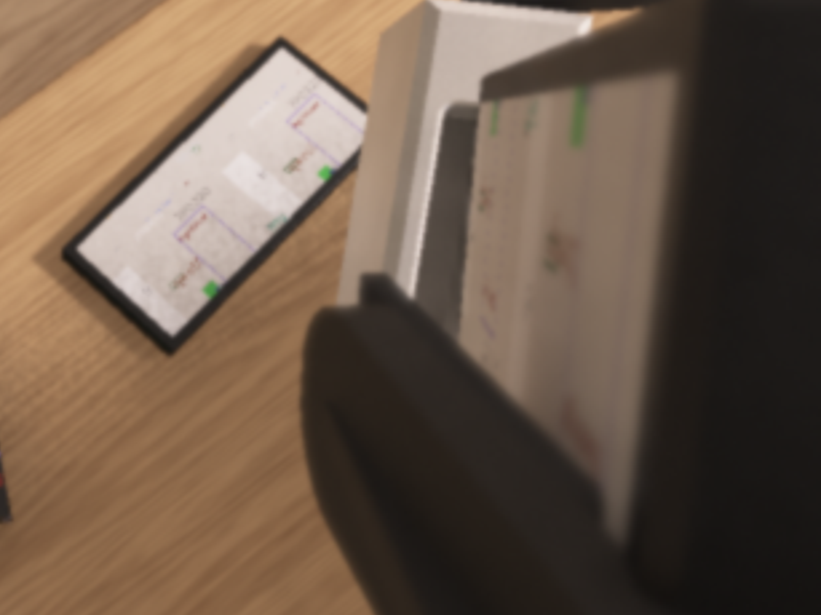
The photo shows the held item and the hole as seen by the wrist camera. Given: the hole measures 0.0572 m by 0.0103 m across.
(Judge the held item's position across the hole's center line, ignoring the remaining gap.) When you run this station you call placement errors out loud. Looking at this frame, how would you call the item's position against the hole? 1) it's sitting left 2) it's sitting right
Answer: 2

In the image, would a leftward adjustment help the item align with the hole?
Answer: Yes

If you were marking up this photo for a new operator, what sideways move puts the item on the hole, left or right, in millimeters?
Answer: Left, 0.6 mm

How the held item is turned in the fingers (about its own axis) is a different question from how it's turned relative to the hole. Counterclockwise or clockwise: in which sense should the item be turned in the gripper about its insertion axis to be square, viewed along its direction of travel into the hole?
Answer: Counterclockwise

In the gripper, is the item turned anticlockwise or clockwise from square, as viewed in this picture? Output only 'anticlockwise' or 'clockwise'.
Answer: clockwise

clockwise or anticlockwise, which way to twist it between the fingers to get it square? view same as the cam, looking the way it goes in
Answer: anticlockwise

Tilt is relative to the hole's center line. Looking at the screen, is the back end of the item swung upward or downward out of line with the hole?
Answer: downward

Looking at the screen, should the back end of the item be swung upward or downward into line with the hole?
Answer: upward

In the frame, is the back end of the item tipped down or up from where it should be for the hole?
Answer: down

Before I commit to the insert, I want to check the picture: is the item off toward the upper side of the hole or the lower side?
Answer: It's off toward the upper side in the picture.

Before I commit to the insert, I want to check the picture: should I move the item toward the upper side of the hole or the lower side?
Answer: Move it toward the lower side in the picture.

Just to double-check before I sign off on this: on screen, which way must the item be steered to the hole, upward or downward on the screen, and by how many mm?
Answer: Downward, 3.0 mm

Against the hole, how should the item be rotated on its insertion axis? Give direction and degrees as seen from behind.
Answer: Clockwise 4.8°

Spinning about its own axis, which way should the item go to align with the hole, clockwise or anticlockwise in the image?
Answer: It should go clockwise.

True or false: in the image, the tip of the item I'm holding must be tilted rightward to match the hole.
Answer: False

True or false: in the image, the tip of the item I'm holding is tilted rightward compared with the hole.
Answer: True

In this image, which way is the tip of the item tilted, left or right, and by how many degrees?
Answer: Right, 9.8 degrees
